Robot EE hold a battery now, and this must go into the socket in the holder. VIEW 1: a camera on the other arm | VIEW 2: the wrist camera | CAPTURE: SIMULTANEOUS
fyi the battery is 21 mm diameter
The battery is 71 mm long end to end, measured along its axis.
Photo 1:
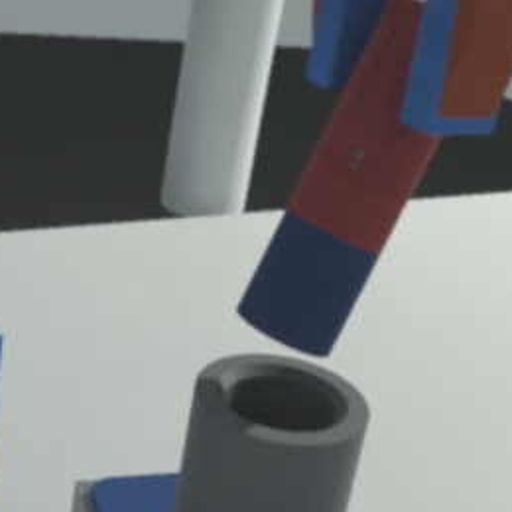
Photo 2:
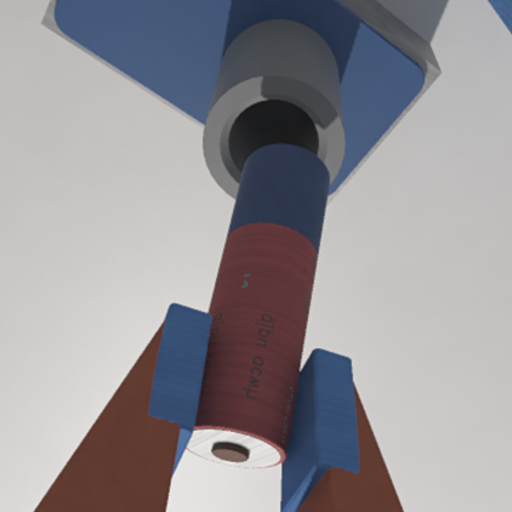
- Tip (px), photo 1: (282, 333)
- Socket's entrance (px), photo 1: (282, 396)
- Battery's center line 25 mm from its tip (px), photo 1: (337, 222)
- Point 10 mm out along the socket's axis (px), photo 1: (292, 352)
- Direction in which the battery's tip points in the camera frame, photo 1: [-0.44, 0.89, 0.11]
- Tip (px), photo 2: (286, 176)
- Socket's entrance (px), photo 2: (273, 148)
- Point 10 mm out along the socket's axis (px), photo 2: (271, 166)
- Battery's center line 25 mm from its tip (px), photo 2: (269, 259)
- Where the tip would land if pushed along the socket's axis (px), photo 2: (287, 152)
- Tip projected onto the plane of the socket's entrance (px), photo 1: (271, 386)
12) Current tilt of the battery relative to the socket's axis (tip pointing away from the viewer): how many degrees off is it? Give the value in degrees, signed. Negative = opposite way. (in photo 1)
-13
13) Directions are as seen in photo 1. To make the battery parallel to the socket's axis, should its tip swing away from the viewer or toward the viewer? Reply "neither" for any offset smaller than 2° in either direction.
Away
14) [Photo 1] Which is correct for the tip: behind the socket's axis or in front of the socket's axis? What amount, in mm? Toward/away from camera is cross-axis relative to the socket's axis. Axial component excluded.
Behind, 2.8 mm
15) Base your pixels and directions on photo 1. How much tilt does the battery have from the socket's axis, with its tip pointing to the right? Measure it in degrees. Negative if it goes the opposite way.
-15
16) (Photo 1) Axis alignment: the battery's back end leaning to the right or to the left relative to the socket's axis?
Right
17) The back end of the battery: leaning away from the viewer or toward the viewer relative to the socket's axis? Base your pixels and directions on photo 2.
Away
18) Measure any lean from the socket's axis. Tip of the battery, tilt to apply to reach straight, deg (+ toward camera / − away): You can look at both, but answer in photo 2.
-19°
